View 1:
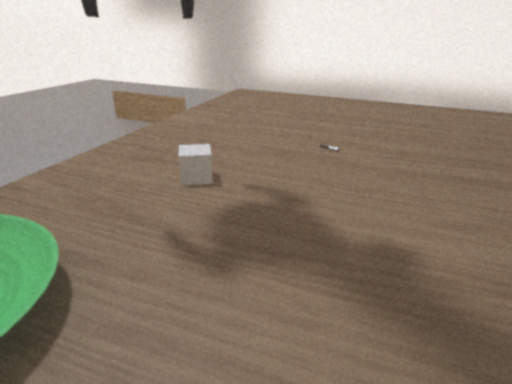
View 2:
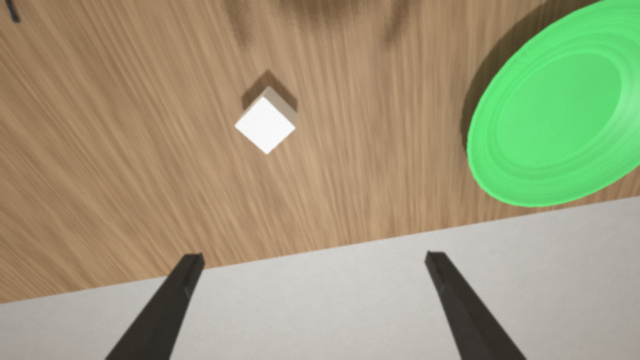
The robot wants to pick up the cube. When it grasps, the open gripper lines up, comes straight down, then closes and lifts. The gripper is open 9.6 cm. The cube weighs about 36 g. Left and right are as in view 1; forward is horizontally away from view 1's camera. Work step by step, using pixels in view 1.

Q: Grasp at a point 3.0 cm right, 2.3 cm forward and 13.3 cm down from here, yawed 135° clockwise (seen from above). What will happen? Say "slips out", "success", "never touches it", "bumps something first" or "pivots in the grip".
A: Open fingertips: [192, 141] and [196, 172]
Their height above the table: 3.0 cm
Way in: clear.
The fingers overlap it by 0.4 cm from their tips.
Width at the pads: 3.4 cm
Once gripped, the pads press on it head-on.
Weight: about 36 g
Center of mass: [195, 164], 0.1 cm horizontally from the middle of where it's gripped
The pads can hold that.
Answer: success
